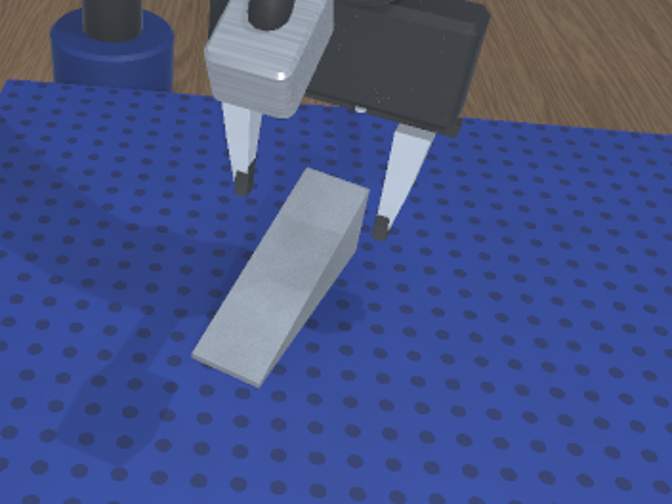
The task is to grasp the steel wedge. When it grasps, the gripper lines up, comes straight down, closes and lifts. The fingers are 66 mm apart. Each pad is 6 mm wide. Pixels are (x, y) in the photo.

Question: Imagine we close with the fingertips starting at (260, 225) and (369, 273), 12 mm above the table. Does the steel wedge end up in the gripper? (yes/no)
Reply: yes
